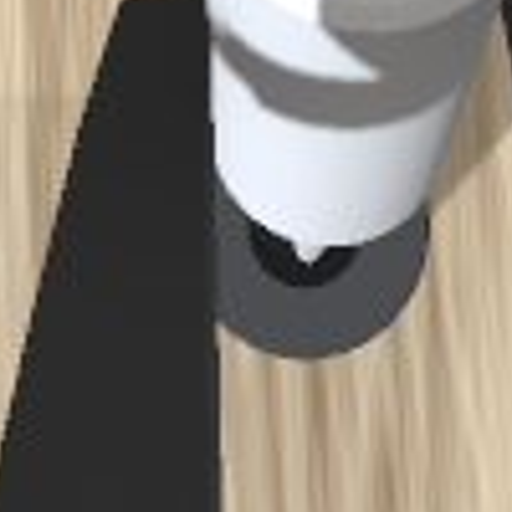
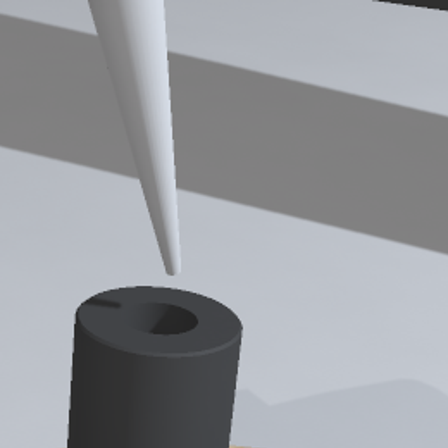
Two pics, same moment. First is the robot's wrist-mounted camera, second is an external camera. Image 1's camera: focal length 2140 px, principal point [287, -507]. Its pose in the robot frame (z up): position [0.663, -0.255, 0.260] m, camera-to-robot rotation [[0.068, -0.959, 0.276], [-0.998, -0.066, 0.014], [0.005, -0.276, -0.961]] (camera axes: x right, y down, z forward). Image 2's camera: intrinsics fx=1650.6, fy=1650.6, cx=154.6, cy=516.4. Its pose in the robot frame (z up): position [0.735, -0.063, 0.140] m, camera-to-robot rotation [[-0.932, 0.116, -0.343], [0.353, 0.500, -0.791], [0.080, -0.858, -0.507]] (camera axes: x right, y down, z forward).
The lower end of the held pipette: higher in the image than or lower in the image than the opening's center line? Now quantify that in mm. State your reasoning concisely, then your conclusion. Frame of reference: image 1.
Leading end at [308, 250], opening at [305, 226]
Gap along the axis ≈ 6.7 mm
Pushed straight in, it lands at [307, 245]
Its miss has a component of 19.2 px down in the image
Scale that way ≈ 11.25 px/mm
Offset = 19.2 / 11.25 = 1.7 mm
Final answer: Lower, 1.7 mm

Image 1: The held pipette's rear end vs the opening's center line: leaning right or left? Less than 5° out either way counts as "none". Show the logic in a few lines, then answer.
Leading end at [308, 250]
50 mm back along its center line: [331, 104]
If it were straight, that would be at [318, 297]
The difference has a component of 14.6 px right
At about 14.37 px/mm, that's 14.6 / 14.37 = 1.0 mm
Its rear end leans asin(1.0 / 50) = 1° that way, so its leading end points left
Final answer: none

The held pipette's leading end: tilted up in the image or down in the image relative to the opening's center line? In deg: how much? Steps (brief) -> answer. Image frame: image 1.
Leading end at [308, 250]
50 mm back along its center line: [331, 104]
If it were straight, that would be at [318, 297]
The difference has a component of 192.4 px up in the image
At about 15.12 px/mm, that's 192.4 / 15.12 = 12.7 mm
Its rear end leans asin(12.7 / 50) = 15° that way, so its leading end points down in the image
Final answer: Down, 15°

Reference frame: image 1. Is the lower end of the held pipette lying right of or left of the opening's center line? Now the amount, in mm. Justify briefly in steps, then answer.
Leading end at [308, 250], opening at [305, 226]
Gap along the axis ≈ 6.7 mm
Pushed straight in, it lands at [307, 245]
Its miss has a component of 2.1 px right
Scale that way ≈ 10.64 px/mm
Offset = 2.1 / 10.64 = 0.2 mm
Final answer: Right, 0.2 mm
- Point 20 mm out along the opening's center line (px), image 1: [308, 239]
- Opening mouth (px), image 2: [159, 318]
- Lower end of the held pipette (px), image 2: [173, 271]
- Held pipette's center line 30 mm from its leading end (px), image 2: [137, 63]
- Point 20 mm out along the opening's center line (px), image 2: [171, 180]
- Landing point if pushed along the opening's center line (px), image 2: [169, 316]
